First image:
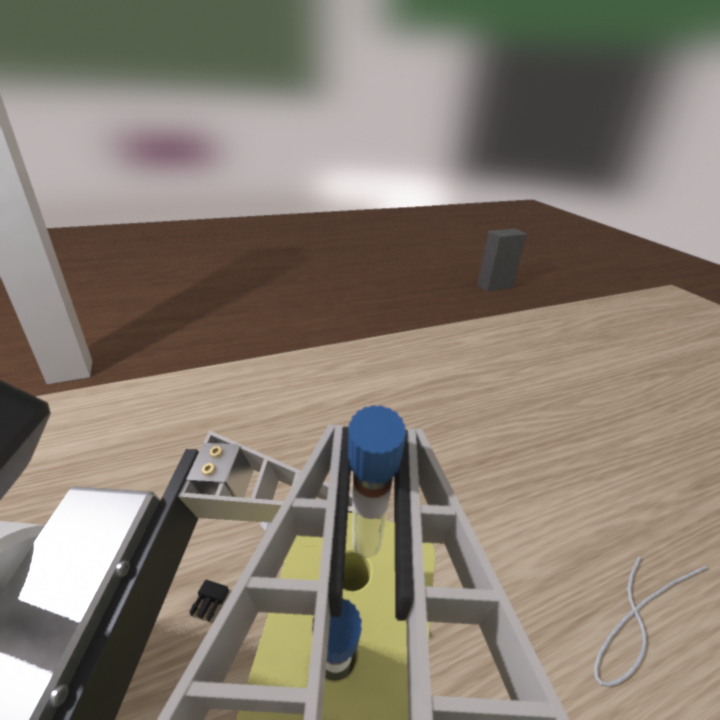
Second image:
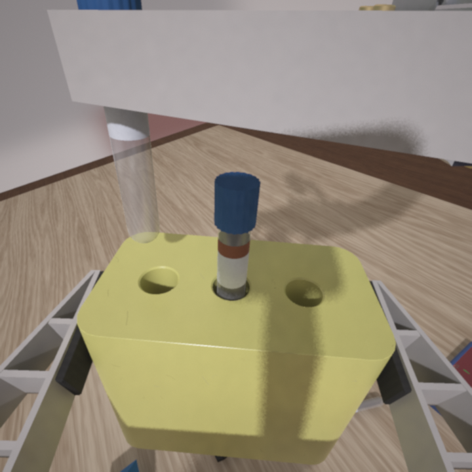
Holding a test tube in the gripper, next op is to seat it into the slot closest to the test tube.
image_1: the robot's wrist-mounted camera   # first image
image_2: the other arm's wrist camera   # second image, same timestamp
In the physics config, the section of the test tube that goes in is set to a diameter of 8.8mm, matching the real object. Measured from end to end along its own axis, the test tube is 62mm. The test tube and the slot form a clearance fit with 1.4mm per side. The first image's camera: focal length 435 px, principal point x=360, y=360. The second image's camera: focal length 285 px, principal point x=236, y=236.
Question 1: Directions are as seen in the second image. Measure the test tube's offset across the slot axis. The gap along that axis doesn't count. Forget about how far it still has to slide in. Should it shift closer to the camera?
Yes
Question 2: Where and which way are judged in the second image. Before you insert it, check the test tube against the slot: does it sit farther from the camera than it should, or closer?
Farther
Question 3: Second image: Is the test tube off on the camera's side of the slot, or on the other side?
the other side
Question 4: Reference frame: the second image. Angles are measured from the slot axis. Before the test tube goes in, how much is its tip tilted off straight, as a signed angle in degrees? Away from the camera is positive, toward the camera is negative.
+2°
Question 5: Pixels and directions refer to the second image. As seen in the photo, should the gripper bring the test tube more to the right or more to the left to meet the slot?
It should bring it more to the right.
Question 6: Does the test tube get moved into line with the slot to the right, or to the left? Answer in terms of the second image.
right
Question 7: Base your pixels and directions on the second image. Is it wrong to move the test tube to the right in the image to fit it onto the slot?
No
